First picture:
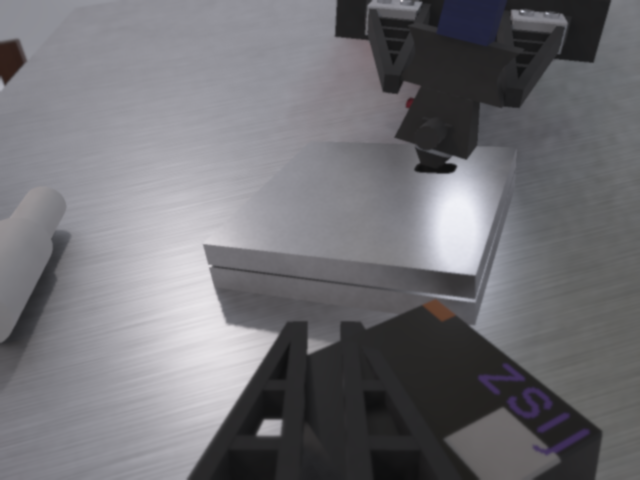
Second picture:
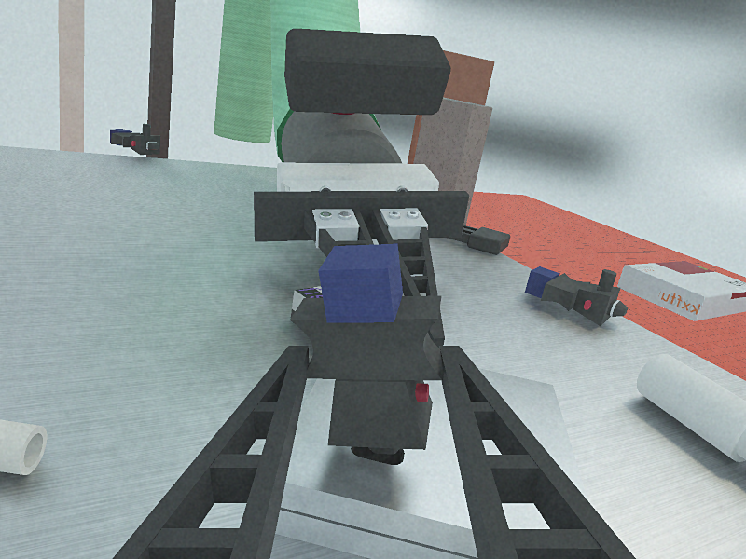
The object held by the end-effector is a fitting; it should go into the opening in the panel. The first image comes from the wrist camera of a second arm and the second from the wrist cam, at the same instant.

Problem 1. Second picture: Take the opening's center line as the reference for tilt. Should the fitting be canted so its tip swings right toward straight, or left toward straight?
Left
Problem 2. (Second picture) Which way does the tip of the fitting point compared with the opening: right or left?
Right
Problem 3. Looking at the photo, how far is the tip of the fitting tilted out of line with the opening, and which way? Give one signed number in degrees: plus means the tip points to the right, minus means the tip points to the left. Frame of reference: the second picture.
15°
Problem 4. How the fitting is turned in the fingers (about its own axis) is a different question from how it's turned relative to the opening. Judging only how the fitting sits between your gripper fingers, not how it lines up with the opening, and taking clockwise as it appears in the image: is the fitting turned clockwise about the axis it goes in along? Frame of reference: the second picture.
Yes
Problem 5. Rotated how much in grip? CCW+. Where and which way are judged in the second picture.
-11°
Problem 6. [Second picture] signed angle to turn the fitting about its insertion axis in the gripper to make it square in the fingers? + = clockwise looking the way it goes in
-11°
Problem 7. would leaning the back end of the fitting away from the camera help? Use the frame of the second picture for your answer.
yes
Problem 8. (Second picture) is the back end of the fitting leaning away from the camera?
no
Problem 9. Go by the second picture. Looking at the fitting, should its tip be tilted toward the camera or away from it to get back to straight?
toward
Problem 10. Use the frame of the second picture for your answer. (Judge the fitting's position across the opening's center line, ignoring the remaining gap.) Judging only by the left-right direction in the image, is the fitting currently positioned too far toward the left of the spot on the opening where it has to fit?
No
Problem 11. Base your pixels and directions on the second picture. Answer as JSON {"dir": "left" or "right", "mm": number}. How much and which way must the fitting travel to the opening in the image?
{"dir": "left", "mm": 1.4}
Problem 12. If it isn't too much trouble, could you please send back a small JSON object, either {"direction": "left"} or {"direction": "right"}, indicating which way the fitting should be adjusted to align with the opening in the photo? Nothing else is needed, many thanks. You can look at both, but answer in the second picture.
{"direction": "left"}
